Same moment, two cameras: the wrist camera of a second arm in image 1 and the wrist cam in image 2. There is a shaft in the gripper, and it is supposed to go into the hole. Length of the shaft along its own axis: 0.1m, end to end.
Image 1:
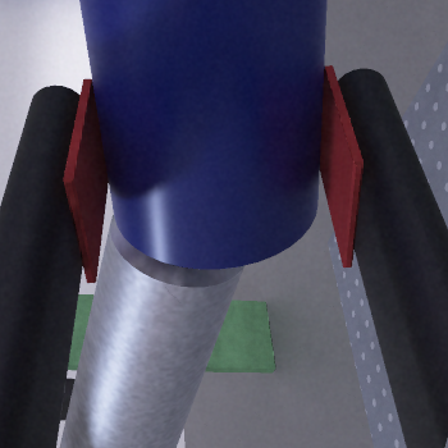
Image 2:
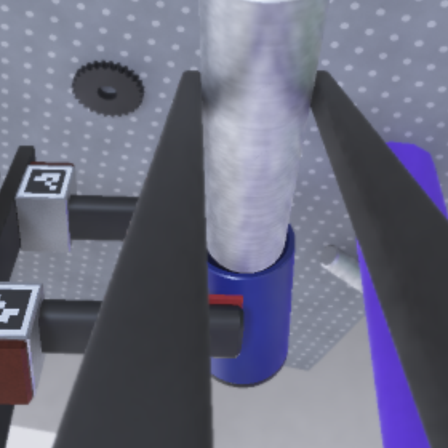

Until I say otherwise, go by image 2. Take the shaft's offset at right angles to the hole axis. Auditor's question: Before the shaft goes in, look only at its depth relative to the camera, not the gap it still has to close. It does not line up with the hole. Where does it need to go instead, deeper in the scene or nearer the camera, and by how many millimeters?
Deeper in the scene, 5.5 mm
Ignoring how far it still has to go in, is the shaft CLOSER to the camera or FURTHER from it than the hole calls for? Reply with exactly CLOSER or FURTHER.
CLOSER
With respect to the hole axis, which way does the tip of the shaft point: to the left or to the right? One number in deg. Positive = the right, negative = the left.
-2
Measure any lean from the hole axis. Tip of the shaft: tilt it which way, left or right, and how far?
2° to the right
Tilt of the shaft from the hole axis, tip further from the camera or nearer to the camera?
Further
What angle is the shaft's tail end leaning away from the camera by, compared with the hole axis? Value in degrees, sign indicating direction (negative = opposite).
-17
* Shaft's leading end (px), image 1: (183, 226)
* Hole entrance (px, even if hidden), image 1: (215, 201)
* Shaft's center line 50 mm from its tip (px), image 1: (126, 415)
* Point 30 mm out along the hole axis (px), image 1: (223, 332)
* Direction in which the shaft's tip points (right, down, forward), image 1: [0.26, -0.80, -0.53]
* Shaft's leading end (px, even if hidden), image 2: (244, 236)
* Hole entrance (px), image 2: (241, 235)
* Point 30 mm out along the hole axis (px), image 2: (242, 154)
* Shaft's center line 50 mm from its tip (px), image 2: (252, 130)
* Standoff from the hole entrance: 5.1 mm
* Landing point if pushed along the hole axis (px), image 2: (243, 249)
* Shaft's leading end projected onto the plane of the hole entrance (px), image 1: (180, 201)
